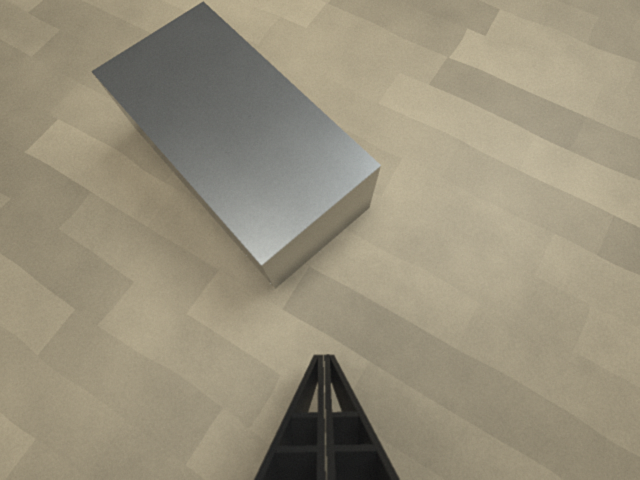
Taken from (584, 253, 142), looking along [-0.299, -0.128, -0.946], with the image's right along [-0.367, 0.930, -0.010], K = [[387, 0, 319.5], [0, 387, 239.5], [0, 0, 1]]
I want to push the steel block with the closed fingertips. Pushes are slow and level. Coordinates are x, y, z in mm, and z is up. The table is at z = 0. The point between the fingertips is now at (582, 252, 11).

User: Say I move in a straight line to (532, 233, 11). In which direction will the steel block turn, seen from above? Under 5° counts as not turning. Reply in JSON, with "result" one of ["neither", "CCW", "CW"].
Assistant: {"result": "CCW"}
